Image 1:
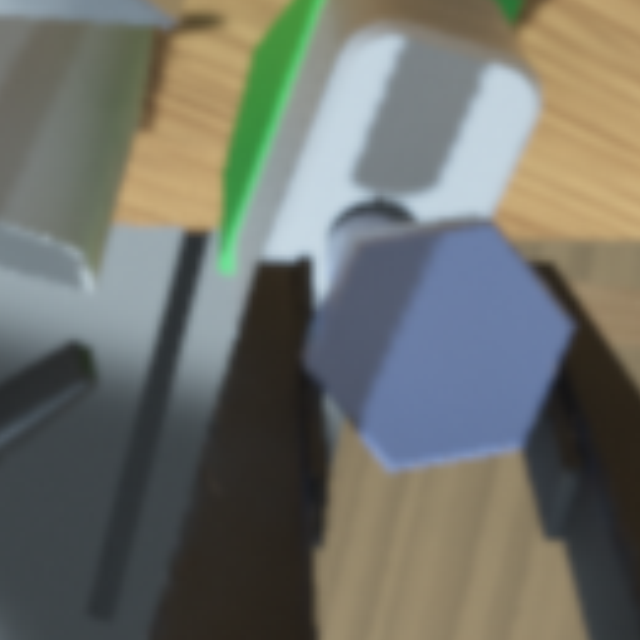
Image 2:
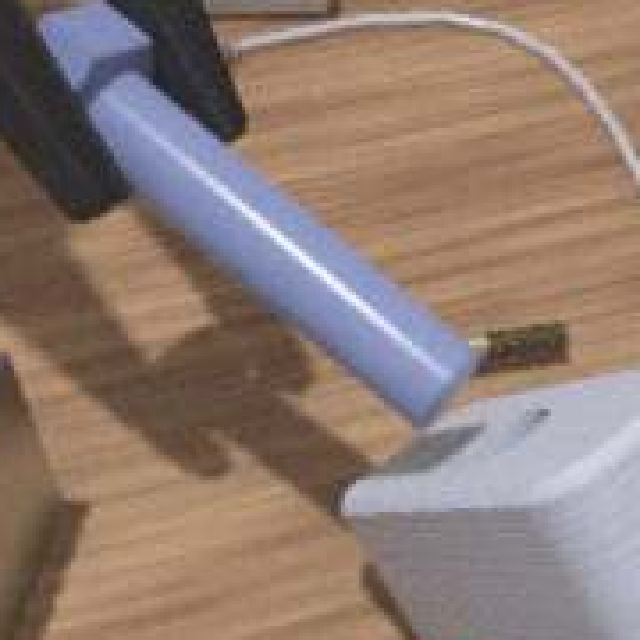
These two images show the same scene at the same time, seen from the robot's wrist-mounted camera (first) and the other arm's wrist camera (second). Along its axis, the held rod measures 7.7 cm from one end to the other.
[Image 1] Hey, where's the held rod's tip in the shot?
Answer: [369, 260]
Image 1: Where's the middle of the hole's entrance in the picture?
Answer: [375, 240]
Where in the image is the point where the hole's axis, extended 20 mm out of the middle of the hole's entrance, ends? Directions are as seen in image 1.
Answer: [387, 313]
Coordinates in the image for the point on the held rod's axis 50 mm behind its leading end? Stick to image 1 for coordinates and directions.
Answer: [406, 305]
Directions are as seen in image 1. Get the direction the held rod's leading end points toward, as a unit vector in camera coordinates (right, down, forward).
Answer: [-0.01, 0.07, 1.00]
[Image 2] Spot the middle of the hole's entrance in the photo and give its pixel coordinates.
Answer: [500, 438]
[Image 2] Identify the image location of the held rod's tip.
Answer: [449, 392]
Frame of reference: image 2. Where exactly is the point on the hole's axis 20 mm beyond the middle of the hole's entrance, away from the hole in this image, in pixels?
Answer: [429, 315]
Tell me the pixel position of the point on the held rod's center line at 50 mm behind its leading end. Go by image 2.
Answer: [188, 177]
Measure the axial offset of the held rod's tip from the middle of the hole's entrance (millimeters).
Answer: 9.4 mm
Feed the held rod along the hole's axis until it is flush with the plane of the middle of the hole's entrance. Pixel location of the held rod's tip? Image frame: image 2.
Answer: [481, 448]
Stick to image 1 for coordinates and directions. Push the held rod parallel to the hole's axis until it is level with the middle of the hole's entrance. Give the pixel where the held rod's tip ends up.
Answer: [363, 228]
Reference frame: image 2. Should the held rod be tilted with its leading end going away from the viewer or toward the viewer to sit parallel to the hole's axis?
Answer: away
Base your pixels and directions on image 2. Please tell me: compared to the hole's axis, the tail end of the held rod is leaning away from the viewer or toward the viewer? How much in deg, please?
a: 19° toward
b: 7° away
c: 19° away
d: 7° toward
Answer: c
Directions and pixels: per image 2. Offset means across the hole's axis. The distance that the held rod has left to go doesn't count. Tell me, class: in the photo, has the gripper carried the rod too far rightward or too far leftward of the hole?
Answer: It has carried it too far leftward.
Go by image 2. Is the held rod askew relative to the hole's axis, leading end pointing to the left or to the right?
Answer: right
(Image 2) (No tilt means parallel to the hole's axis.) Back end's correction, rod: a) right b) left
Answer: a
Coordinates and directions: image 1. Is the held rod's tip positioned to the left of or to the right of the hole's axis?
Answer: left
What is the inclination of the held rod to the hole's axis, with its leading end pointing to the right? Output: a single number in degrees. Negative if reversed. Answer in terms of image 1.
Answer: -4
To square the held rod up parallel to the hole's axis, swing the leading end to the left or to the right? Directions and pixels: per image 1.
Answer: right
